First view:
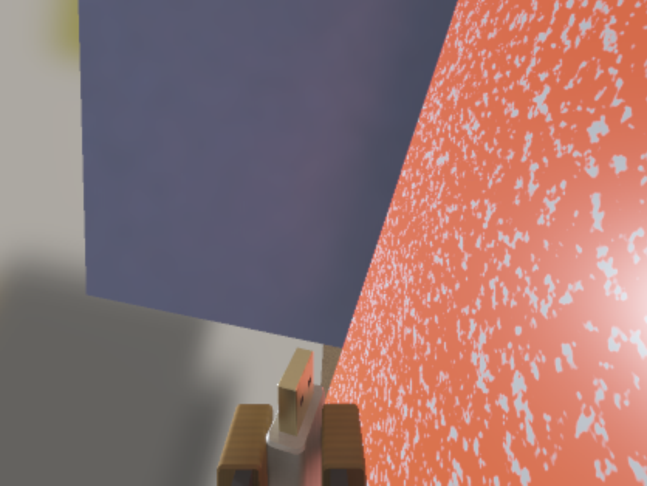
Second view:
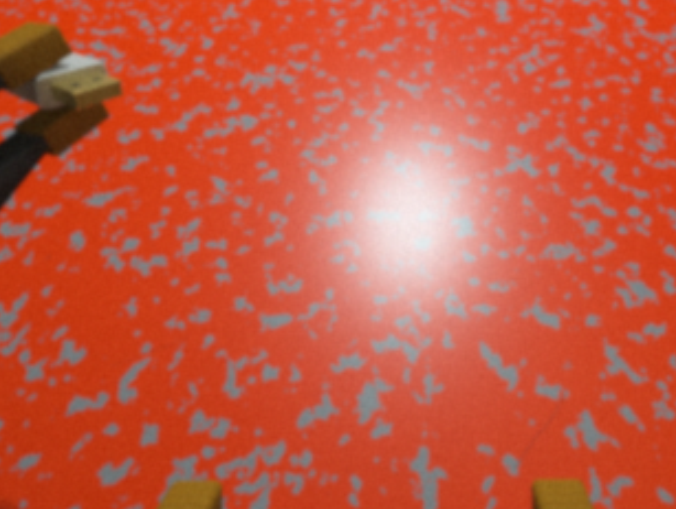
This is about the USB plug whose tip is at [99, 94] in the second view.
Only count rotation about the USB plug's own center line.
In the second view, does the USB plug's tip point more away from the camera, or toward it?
toward

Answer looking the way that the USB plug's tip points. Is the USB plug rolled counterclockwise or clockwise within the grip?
counterclockwise

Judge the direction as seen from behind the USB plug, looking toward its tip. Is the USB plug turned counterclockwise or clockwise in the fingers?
counterclockwise

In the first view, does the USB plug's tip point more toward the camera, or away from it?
toward

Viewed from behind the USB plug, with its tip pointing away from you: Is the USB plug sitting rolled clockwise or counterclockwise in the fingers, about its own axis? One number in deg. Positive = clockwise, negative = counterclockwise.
-17
